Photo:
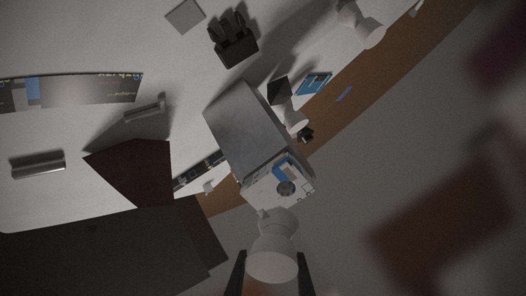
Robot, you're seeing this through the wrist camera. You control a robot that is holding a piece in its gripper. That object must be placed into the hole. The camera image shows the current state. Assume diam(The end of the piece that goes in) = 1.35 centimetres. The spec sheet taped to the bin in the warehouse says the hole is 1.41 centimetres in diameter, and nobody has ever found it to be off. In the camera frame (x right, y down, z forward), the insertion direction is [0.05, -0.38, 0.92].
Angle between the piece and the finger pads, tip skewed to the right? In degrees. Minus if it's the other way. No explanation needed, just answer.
6

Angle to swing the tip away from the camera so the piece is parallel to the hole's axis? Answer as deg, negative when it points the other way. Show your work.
Tip at (279, 214)
30 mm back along its center line: (274, 247)
If it were straight, that would be at (280, 247)
The difference has a component of 0.5 px nearer to the camera
At about 1.18 px/mm, that's 0.5 / 1.18 = 0.4 mm
Its rear end leans asin(0.4 / 30) = 1° that way, so its tip points further from the camera
Answer: -1

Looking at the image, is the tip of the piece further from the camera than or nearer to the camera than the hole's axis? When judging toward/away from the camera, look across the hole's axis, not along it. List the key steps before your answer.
Tip at (279, 214), hole at (286, 188)
Gap along the axis ≈ 24.5 mm
Pushed straight in, it lands at (279, 193)
Its miss has a component of 4.5 px further from the camera
Scale that way ≈ 1.11 px/mm
Offset = 4.5 / 1.11 = 4.1 mm
Answer: further

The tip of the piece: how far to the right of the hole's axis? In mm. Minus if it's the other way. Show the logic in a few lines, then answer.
Tip at (279, 214), hole at (286, 188)
Gap along the axis ≈ 24.5 mm
Pushed straight in, it lands at (279, 193)
Its miss has a component of 7.2 px to the left
Scale that way ≈ 1.34 px/mm
Offset = 7.2 / 1.34 = 5.4 mm
Answer: -5.4

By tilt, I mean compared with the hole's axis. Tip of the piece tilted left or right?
Right

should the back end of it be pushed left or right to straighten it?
right

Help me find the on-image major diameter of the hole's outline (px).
19

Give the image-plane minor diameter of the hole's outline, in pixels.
16

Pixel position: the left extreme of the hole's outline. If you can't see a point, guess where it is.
(276, 189)

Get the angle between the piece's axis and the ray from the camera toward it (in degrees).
39

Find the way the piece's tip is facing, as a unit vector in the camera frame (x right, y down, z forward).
[0.15, -0.37, 0.92]
